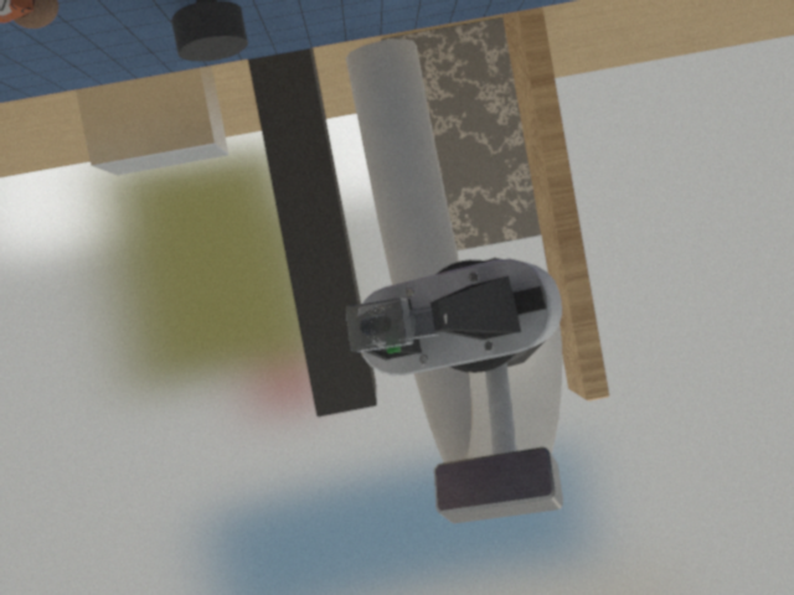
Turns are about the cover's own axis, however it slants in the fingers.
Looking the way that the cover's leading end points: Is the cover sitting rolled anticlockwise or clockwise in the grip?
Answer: Anticlockwise
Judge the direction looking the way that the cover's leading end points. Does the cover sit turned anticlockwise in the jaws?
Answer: Yes
